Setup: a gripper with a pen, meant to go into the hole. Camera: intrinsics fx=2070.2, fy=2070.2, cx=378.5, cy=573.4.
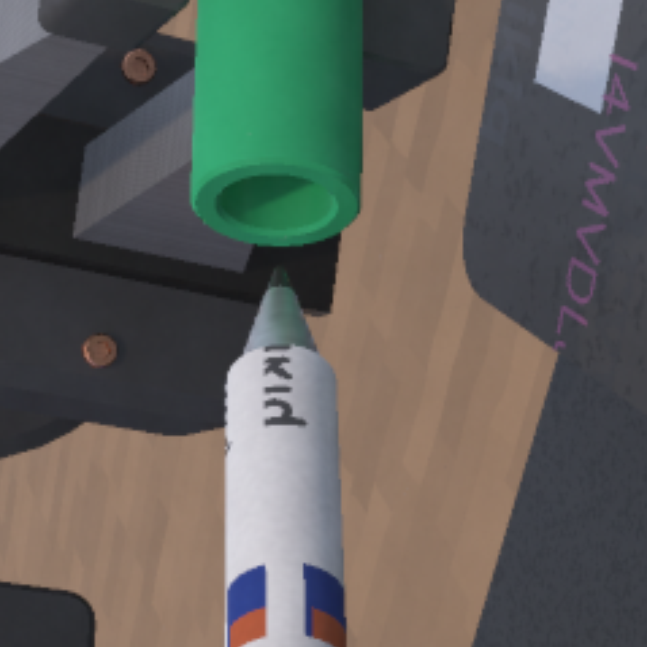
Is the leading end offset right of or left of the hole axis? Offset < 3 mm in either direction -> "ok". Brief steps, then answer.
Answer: Leading end at (279, 270), hole at (276, 206)
Gap along the axis ≈ 4.4 mm
Pushed straight in, it lands at (280, 225)
Its miss has a component of 4.4 px right
Scale that way ≈ 11.71 px/mm
Offset = 4.4 / 11.71 = 0.4 mm
Final answer: ok

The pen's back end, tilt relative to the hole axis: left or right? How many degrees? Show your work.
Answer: Leading end at (279, 270)
30 mm back along its center line: (284, 546)
If it were straight, that would be at (273, 602)
The difference has a component of 9.6 px right
At about 12.73 px/mm, that's 9.6 / 12.73 = 0.8 mm
Its back end leans asin(0.8 / 30) = 2° that way, so its leading end points left
Final answer: Right, 2 degrees

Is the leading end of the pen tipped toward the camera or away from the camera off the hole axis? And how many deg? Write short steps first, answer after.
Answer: If it were straight, the pen would be seen about 62° from end-on
It's seen about 44° from end-on
Its back end leans 62 - 44 = 18° toward the camera, so its leading end points away from the camera
Final answer: Away, 18 degrees

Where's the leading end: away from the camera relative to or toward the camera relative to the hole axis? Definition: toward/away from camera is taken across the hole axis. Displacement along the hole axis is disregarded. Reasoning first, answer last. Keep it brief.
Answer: Leading end at (279, 270), hole at (276, 206)
Gap along the axis ≈ 4.4 mm
Pushed straight in, it lands at (280, 225)
Its miss has a component of 18.5 px away from the camera
Scale that way ≈ 5.87 px/mm
Offset = 18.5 / 5.87 = 3.2 mm
Final answer: Away

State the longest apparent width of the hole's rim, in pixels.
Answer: 112 px

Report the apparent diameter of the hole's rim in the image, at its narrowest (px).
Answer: 57 px

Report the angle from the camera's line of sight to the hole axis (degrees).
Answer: 60 degrees

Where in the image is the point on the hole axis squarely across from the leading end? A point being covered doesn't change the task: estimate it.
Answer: (275, 252)
